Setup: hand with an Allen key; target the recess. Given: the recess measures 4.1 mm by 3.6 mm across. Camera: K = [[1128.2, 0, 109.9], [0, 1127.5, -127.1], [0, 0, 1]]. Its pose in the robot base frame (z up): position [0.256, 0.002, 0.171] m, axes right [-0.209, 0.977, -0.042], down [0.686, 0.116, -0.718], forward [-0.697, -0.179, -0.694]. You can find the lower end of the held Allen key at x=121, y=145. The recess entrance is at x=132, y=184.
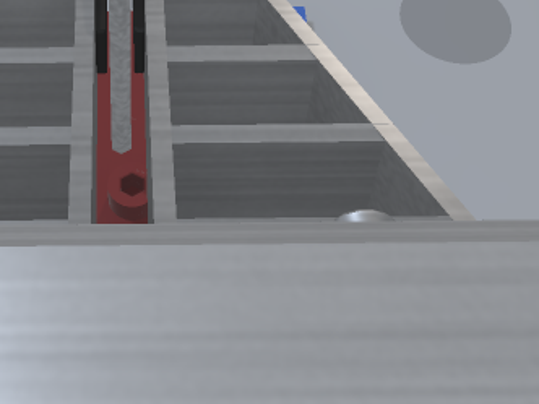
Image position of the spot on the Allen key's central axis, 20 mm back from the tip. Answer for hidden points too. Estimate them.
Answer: x=120, y=63

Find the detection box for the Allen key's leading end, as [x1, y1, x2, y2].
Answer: [111, 136, 131, 154]

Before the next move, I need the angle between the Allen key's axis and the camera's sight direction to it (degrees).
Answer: 34

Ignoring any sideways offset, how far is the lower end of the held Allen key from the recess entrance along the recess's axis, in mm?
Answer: 9 mm

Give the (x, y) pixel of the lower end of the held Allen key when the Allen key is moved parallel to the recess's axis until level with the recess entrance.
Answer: x=123, y=175

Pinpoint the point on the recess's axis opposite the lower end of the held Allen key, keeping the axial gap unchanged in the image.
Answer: x=130, y=154

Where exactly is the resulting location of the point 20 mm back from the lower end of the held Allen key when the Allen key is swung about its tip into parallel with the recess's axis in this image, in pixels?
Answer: x=116, y=65

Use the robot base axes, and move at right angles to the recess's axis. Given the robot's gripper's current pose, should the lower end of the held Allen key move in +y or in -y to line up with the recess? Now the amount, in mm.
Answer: 2 mm +y

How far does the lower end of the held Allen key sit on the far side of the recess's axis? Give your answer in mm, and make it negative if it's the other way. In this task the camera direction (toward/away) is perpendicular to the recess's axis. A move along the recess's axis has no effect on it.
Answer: 2

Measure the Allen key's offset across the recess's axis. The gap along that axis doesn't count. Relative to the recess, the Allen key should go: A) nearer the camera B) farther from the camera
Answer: A

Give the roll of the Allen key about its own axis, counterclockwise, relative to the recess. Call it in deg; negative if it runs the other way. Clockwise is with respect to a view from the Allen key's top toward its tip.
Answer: 0

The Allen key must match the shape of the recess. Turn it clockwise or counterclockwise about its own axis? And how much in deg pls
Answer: 0 degrees

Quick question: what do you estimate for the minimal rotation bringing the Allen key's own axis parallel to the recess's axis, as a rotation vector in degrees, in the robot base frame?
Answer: [1, 2, 0]

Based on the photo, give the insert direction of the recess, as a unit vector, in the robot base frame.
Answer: [0.00, 0.00, -1.00]

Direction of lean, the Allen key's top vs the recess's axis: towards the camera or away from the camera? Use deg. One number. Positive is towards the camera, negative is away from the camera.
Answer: -1

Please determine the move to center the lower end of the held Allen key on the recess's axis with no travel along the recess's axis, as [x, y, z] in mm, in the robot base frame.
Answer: [1.2, 1.7, 0.0]

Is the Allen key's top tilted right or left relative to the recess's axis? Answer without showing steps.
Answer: Right
